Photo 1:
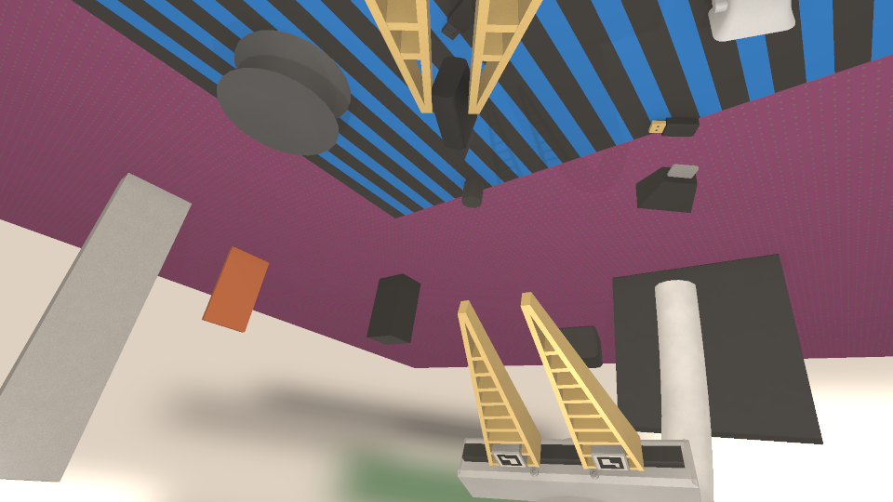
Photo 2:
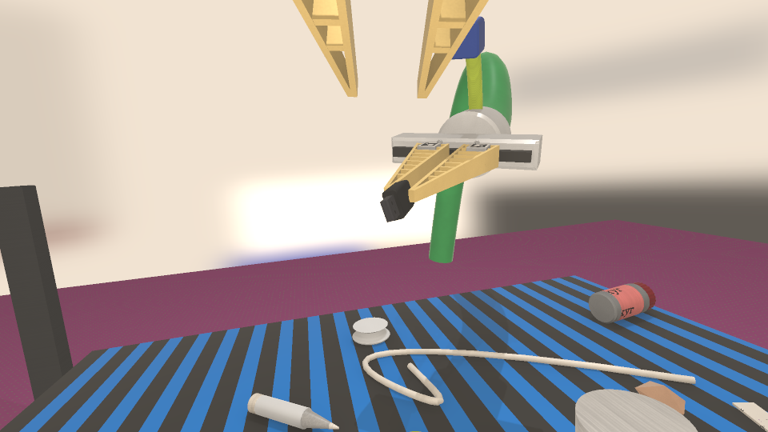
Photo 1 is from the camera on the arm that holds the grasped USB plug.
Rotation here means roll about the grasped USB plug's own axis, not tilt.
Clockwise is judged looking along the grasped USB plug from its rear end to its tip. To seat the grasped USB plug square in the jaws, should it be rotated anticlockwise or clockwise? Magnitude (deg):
anticlockwise, 18.5°
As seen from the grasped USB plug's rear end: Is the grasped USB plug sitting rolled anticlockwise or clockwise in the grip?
clockwise
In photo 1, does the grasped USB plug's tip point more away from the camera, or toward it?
away
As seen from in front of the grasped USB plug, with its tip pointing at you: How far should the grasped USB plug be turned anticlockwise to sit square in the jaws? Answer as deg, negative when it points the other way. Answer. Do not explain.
-18.5
